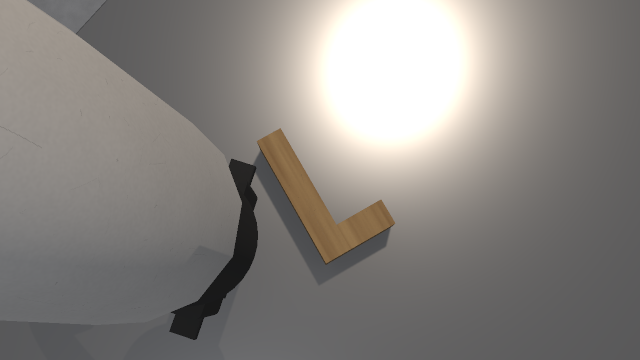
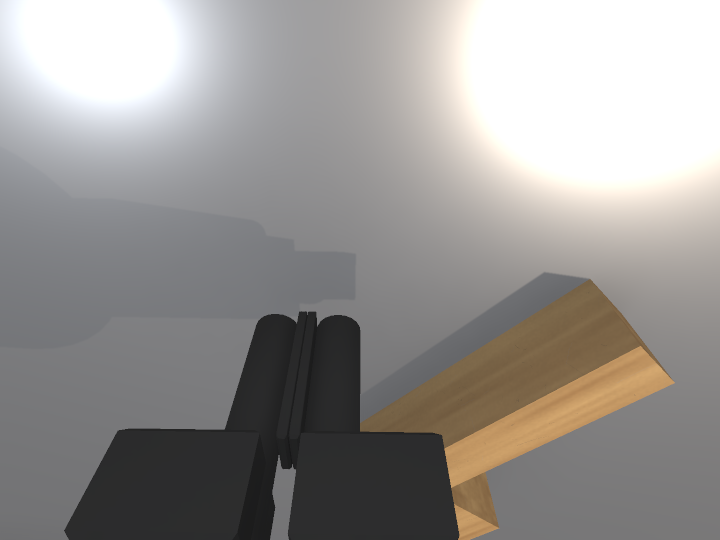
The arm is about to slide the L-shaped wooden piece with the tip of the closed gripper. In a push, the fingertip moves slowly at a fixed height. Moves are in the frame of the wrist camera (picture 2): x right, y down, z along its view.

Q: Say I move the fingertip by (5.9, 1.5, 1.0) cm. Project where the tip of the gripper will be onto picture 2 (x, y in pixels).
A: (560, 383)

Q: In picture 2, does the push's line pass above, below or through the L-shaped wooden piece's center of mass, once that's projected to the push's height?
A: Above it

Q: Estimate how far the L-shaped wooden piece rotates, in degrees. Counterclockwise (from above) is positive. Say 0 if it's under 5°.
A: -23

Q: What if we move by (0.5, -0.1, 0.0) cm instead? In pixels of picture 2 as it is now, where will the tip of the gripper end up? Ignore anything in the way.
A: (332, 322)

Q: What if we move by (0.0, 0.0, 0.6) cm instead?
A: (312, 323)

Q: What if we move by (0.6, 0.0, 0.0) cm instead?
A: (336, 326)
